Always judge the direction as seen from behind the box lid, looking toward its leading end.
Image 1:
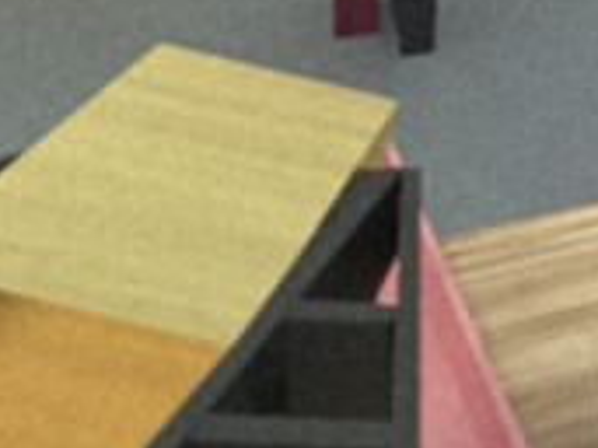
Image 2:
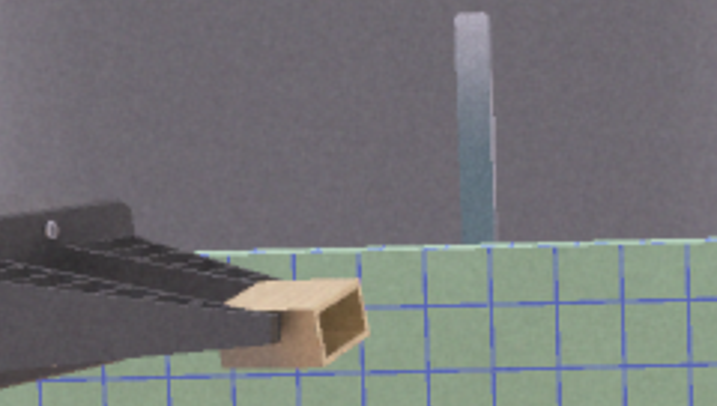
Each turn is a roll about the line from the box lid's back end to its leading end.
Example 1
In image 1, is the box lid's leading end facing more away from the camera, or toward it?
away
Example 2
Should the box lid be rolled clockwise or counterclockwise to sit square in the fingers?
counterclockwise
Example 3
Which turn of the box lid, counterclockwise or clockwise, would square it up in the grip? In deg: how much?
12° counterclockwise
